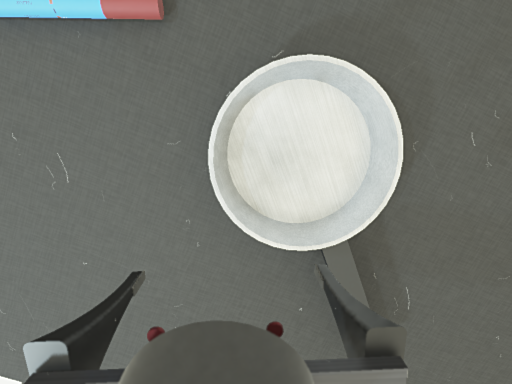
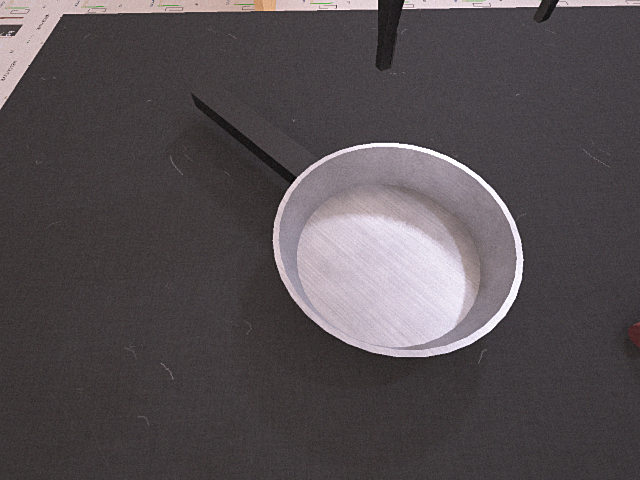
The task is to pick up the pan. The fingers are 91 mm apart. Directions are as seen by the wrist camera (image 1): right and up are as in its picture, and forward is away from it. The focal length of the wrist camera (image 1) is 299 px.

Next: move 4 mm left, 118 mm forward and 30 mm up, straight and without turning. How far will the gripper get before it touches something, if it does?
About 105 mm

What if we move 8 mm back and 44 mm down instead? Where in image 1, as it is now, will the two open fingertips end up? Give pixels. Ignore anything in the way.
(139, 365) and (317, 357)

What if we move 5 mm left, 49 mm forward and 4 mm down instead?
(164, 260) and (294, 256)

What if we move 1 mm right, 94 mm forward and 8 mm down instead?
(187, 253) and (293, 249)

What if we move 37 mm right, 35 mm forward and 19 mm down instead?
(221, 288) and (359, 283)
